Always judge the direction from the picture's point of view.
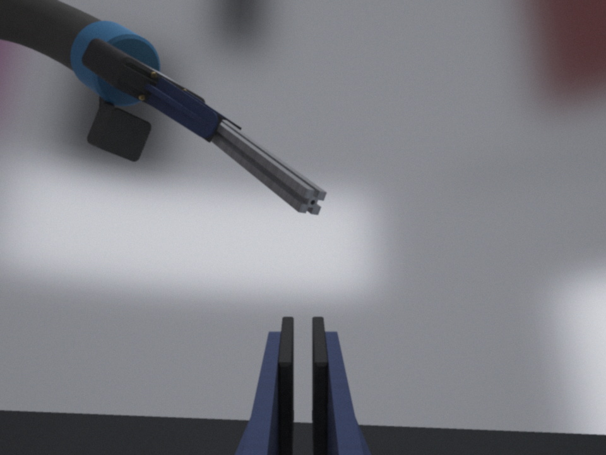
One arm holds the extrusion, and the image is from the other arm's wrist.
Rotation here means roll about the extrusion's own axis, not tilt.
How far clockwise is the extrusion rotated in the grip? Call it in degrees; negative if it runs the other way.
-14
